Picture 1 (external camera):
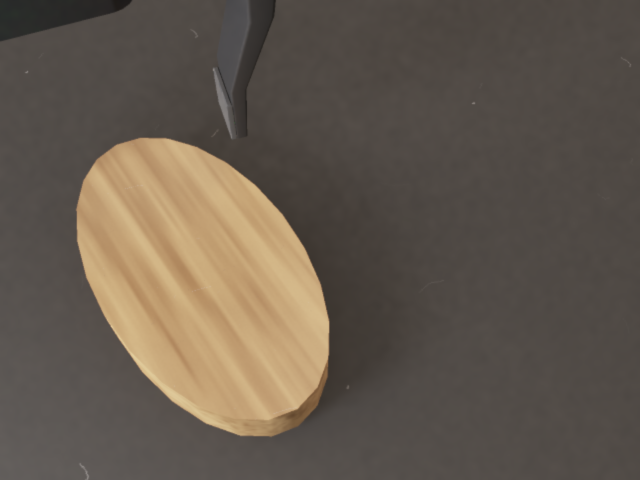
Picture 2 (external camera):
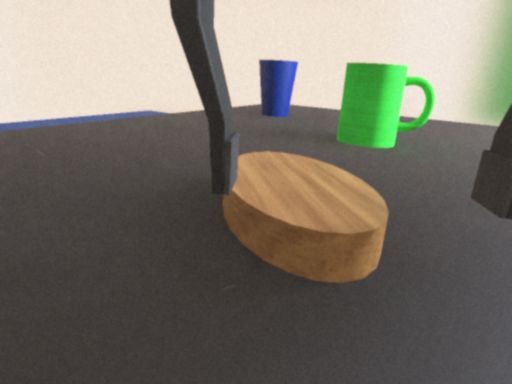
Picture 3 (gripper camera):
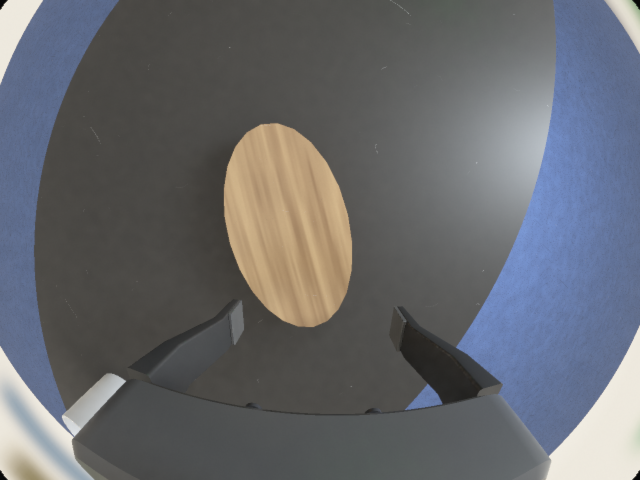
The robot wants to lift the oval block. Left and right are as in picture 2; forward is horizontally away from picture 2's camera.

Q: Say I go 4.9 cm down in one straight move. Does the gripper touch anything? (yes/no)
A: yes
